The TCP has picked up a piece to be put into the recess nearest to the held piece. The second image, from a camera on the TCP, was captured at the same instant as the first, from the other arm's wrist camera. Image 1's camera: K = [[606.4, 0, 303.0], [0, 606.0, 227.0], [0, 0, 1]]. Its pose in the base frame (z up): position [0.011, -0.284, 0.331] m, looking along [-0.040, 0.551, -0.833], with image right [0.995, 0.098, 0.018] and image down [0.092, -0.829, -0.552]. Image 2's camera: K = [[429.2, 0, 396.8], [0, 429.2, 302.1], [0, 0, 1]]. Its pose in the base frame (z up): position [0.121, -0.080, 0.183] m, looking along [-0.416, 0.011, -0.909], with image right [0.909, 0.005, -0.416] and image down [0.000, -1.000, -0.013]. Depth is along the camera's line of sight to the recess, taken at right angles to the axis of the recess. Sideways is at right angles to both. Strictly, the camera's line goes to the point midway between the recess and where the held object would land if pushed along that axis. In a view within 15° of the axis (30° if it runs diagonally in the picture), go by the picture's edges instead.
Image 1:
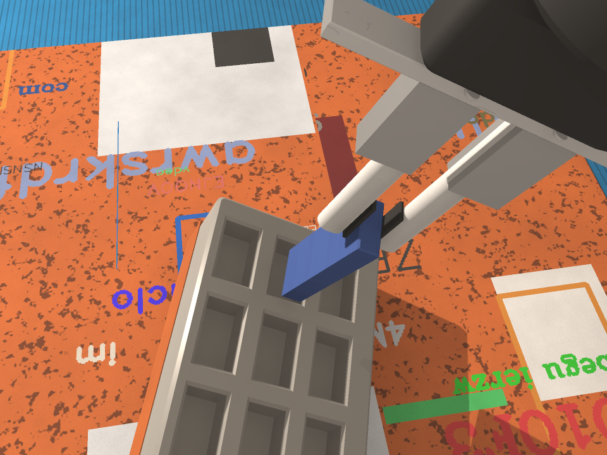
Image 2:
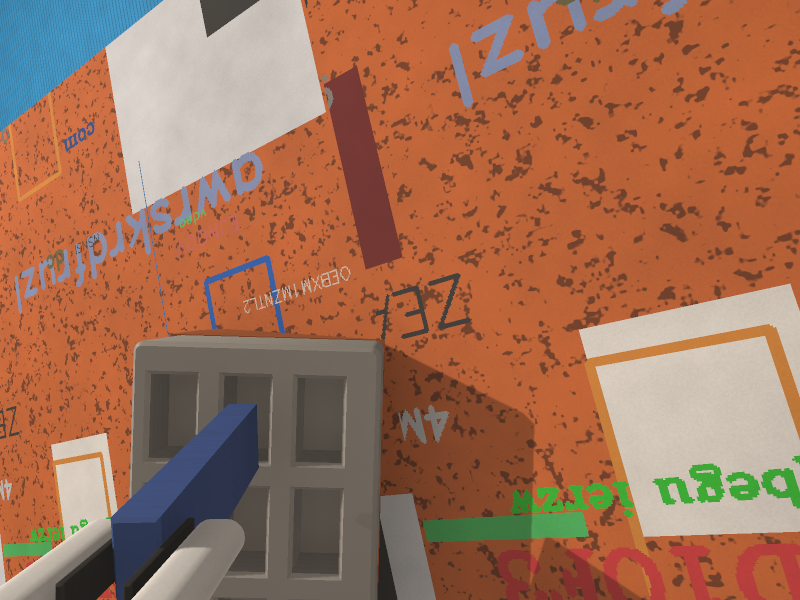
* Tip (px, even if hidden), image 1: [294, 276]
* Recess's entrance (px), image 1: [290, 269]
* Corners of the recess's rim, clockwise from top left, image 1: [279, 236], [309, 247], [302, 303], [269, 292]
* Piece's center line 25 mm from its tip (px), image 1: [316, 261]
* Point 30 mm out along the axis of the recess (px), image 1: [315, 245]
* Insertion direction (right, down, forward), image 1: [-0.43, 0.46, 0.78]
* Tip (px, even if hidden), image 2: [244, 435]
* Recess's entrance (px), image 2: [244, 419]
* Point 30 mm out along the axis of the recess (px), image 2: [212, 443]
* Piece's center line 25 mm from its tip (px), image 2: [221, 465]
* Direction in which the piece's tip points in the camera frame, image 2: [-0.04, -0.10, 0.99]
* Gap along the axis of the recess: 4 mm
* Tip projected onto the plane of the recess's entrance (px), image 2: [247, 432]
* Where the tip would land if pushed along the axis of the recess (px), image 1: [291, 278]
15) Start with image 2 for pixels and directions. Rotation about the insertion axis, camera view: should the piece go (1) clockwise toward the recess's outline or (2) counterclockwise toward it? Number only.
1
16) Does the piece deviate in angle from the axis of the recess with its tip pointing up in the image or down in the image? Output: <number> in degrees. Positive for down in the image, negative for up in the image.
-6
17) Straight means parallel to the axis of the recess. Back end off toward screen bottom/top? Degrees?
Toward screen bottom, 6°
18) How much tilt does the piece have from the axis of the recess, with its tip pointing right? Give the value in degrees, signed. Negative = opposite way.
-2
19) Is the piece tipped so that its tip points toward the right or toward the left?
Its tip points toward the left.
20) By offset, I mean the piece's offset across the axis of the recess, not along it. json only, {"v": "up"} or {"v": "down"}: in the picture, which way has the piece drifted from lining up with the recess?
{"v": "down"}
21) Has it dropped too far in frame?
Yes
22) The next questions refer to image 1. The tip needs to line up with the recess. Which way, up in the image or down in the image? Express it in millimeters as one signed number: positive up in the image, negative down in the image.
4
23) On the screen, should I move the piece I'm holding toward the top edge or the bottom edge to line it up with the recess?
top
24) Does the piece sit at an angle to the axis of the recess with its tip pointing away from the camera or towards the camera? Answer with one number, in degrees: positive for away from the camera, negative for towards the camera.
4
